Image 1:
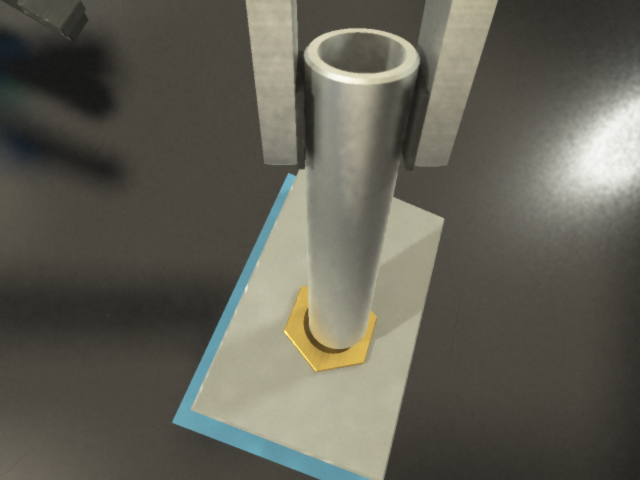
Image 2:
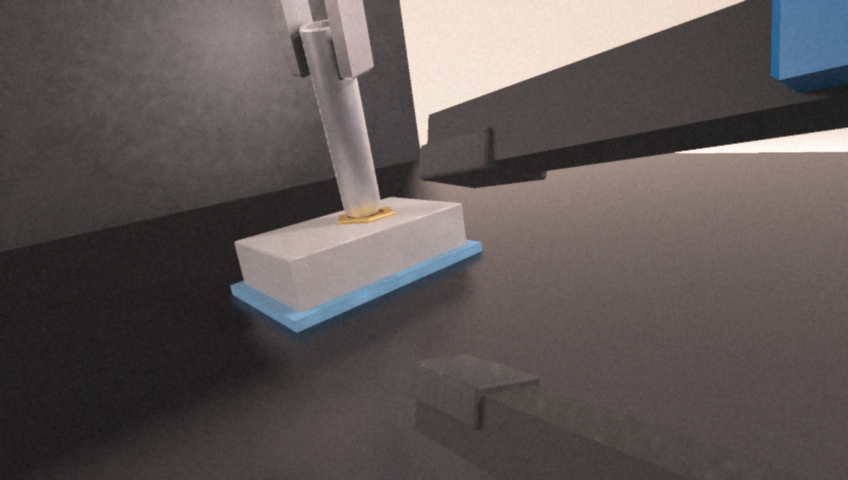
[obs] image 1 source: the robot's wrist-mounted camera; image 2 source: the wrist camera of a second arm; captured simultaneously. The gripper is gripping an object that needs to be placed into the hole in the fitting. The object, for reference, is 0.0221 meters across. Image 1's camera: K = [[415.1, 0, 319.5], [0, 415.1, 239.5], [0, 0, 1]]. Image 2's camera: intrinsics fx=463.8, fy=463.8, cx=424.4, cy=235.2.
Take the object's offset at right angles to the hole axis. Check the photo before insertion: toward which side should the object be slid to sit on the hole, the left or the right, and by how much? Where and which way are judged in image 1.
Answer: The left, 1 mm
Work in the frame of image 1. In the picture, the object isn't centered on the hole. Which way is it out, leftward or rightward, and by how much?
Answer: Rightward, 1 mm
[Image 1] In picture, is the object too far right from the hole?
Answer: Yes
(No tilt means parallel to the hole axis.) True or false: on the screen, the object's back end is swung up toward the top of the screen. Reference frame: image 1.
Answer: True
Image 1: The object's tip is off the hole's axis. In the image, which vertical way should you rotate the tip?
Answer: Up
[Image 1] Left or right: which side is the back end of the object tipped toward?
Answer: Left
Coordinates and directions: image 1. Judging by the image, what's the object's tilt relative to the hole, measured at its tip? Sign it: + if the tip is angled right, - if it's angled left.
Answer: 11°
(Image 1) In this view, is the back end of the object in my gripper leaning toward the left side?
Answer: Yes
